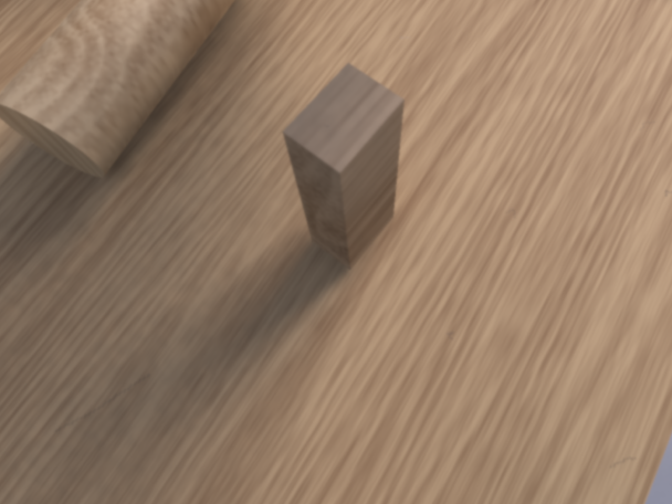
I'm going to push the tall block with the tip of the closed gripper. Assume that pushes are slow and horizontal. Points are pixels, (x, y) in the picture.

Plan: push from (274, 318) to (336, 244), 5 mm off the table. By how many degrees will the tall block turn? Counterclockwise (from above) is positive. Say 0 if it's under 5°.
0
